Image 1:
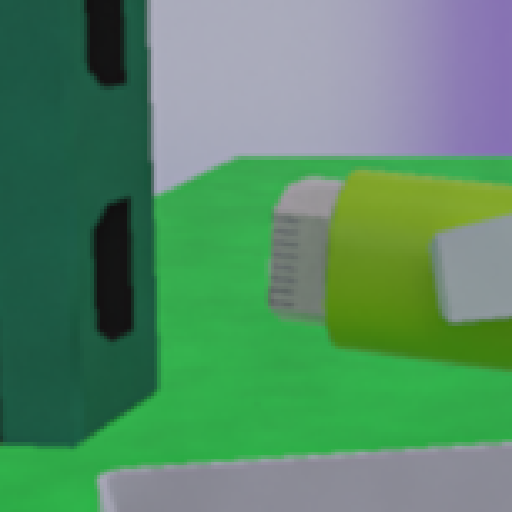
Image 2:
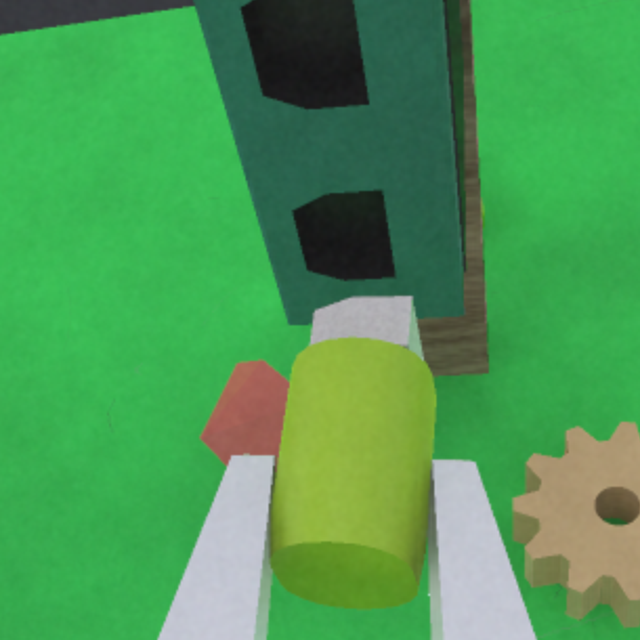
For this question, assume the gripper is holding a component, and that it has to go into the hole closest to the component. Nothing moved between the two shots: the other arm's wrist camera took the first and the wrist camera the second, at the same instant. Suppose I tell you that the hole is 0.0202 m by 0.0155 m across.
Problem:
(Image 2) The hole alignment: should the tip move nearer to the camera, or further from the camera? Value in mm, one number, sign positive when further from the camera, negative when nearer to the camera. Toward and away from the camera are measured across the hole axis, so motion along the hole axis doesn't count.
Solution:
4
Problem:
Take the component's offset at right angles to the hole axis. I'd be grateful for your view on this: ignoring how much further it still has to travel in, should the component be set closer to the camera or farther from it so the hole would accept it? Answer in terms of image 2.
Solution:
farther
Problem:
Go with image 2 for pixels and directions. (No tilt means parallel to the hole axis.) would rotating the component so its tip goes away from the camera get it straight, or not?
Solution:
yes
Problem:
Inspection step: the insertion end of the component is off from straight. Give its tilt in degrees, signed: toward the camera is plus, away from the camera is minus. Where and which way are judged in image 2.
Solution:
6°
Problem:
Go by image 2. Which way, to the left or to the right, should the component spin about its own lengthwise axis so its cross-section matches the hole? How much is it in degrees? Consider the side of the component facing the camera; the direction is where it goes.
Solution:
right, 1°
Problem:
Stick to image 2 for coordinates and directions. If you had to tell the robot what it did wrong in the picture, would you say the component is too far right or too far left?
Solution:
I'd say it's too far right.
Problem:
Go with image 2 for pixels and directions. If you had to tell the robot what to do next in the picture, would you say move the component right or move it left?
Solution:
I'd say move it left.
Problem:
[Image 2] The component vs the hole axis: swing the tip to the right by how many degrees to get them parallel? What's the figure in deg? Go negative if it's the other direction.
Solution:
-2
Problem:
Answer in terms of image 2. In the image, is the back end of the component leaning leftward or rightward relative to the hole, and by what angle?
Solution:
Leftward, 2°
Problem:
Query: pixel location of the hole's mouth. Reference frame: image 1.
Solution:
(113, 272)
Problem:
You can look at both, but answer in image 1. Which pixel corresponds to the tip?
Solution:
(287, 251)
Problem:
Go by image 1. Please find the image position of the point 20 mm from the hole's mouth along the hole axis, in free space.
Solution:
(247, 275)
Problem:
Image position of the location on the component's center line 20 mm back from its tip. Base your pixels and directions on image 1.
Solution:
(421, 267)
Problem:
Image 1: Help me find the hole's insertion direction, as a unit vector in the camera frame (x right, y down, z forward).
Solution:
[-0.98, -0.02, 0.22]
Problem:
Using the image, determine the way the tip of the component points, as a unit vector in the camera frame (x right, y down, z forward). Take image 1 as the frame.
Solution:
[-0.96, -0.11, 0.26]
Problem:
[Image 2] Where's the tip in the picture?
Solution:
(371, 335)
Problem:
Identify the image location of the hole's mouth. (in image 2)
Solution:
(344, 238)
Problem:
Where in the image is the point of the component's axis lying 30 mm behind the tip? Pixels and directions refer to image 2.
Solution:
(352, 511)
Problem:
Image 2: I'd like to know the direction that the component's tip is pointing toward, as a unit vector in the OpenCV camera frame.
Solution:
[0.09, -0.88, 0.47]
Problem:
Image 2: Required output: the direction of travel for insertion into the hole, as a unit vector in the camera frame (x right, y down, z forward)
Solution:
[0.04, -0.83, 0.55]
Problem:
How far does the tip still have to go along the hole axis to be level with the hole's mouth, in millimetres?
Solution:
24 mm
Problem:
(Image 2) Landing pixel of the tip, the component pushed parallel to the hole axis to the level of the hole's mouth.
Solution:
(377, 224)
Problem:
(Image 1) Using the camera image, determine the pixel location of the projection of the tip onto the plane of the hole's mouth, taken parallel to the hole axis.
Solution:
(127, 247)
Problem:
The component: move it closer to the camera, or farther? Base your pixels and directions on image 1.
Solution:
Closer
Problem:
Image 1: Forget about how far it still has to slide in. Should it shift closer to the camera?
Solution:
Yes
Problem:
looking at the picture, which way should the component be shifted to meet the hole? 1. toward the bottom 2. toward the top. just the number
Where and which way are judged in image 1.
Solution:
1
